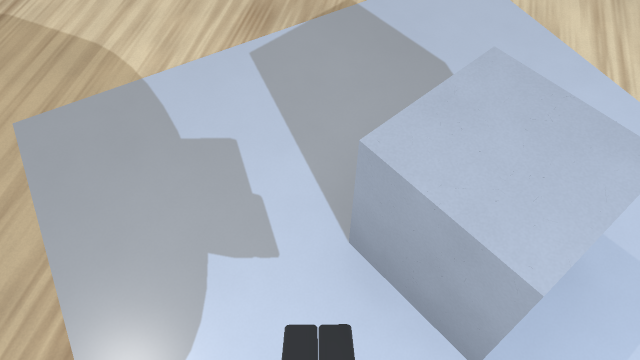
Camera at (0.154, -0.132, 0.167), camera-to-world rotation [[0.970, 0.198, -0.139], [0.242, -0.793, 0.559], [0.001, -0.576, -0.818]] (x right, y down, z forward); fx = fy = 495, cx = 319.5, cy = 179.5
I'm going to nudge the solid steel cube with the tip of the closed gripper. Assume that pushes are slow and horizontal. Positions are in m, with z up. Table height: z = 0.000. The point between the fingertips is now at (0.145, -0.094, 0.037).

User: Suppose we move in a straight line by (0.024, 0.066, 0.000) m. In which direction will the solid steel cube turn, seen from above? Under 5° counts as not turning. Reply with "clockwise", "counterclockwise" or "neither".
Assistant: clockwise
